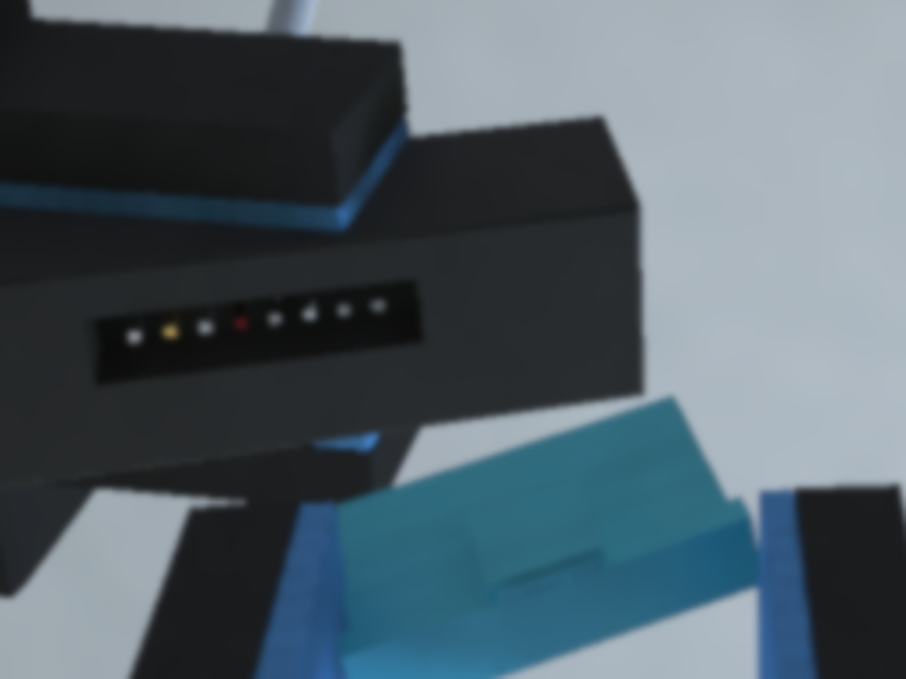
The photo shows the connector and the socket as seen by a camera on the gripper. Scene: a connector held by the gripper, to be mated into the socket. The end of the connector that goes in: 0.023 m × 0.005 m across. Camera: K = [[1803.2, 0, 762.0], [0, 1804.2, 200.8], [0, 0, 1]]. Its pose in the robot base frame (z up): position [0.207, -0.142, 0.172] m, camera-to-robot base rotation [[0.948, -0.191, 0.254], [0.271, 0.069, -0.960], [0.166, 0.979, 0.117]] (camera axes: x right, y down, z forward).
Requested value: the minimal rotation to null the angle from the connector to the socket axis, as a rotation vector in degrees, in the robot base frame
[0, -2, 4]
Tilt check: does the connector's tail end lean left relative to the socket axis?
No
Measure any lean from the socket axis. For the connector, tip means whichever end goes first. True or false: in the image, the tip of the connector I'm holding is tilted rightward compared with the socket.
False
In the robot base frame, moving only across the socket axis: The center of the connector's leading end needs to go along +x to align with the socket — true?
No
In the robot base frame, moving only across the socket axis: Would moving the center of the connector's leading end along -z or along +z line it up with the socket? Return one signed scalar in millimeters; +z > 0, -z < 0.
0
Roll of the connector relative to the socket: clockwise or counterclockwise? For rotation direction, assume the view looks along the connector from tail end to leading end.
Counterclockwise
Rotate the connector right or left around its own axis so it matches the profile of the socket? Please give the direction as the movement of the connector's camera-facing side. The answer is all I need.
Right
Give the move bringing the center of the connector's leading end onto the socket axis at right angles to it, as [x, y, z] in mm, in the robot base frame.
[-15.4, -0.8, -0.4]
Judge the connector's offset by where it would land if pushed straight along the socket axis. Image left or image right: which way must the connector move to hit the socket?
Image left
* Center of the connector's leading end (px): (510, 478)
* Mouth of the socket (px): (258, 331)
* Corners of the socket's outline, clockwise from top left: (81, 319), (418, 277), (424, 343), (95, 386)
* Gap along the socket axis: 23 mm
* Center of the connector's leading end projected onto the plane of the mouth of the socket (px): (468, 295)
